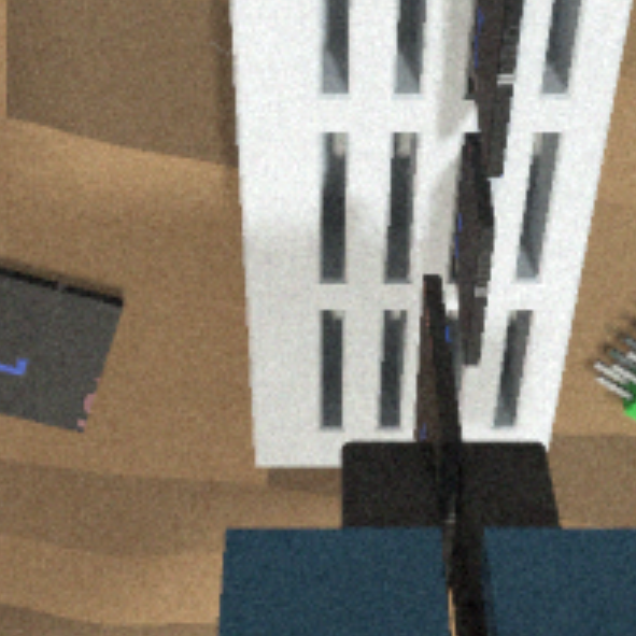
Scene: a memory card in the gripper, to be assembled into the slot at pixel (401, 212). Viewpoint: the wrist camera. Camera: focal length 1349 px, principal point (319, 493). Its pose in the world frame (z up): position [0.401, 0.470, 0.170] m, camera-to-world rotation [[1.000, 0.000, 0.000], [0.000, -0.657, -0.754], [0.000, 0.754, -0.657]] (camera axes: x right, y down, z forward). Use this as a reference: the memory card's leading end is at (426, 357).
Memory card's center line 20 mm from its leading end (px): (437, 459)
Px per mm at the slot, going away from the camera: 5.7
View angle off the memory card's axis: 35°
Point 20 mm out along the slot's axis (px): (407, 305)
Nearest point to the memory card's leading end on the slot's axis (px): (412, 378)
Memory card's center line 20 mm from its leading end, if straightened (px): (435, 478)
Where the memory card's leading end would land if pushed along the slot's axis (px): (413, 191)
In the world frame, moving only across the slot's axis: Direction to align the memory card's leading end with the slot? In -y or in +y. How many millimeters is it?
4 mm -y
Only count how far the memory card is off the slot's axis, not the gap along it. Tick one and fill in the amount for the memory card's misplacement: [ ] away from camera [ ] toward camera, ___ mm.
Toward camera, 3 mm
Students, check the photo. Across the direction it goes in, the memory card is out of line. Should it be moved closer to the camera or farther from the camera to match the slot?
Farther
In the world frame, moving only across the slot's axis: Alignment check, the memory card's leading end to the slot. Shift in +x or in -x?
-x
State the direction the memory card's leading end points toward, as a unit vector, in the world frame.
[0.00, -0.15, -0.99]
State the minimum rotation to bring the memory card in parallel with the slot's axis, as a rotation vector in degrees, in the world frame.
[9, 0, 0]
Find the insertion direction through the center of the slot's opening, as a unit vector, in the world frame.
[0.00, 0.00, -1.00]
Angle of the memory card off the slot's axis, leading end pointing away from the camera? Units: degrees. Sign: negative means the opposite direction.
9
